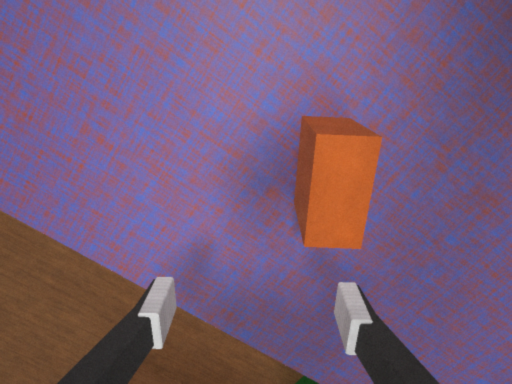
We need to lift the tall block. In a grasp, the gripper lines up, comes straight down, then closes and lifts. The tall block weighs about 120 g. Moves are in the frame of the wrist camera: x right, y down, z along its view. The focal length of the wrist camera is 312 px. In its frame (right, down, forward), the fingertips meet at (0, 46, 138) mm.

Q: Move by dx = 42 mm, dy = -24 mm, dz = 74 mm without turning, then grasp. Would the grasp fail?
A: No.
